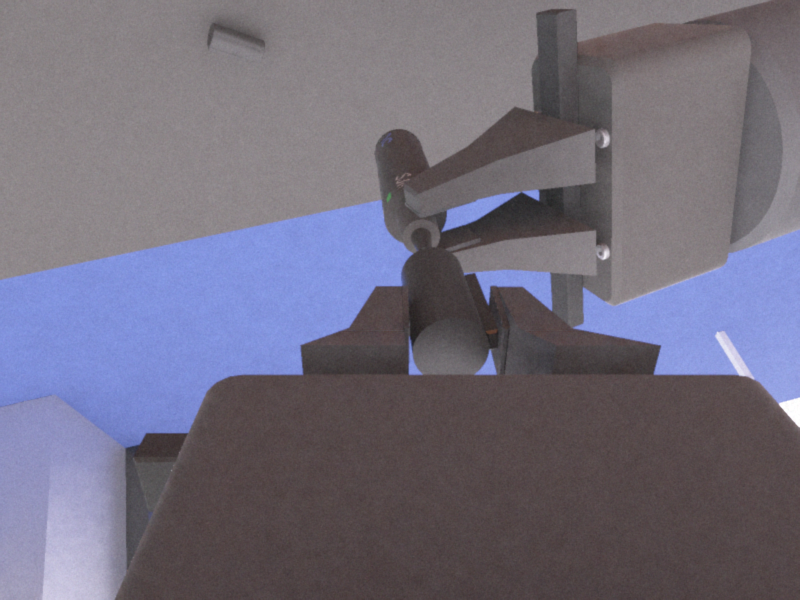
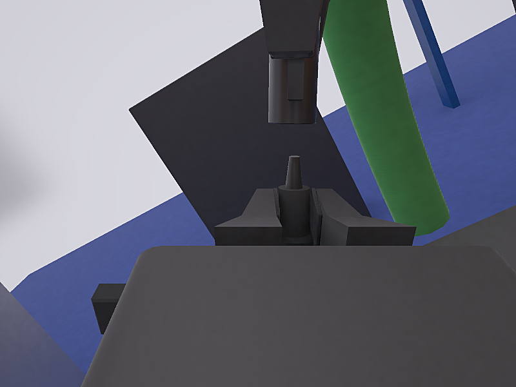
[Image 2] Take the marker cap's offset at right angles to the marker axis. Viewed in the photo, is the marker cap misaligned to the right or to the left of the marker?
Left
